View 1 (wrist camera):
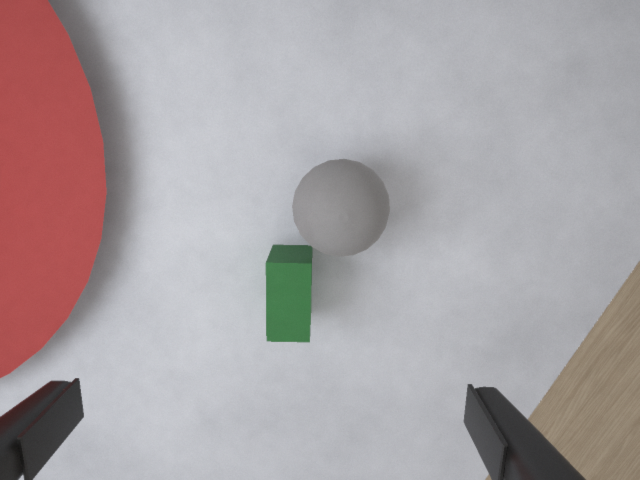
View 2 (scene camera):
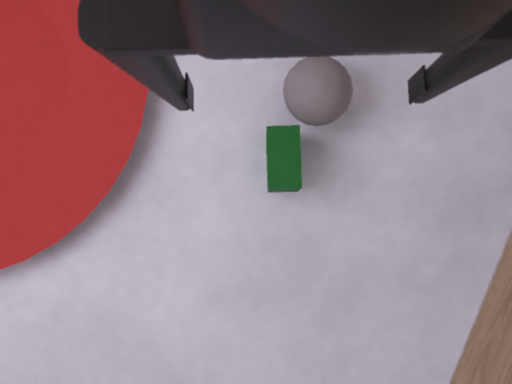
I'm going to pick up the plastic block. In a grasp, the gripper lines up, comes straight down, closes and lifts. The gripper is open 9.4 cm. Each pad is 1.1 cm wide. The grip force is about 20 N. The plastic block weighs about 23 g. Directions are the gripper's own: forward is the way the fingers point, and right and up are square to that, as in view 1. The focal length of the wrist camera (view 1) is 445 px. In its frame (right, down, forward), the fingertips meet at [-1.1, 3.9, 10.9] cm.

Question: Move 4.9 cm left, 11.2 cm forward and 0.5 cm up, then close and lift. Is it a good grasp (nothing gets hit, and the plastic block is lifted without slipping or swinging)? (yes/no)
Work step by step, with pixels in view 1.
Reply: Open fingertips: [98, 252] and [292, 255]
Their height above the table: 1.4 cm
Way in: a finger hits the plastic block at [290, 263].
Answer: no
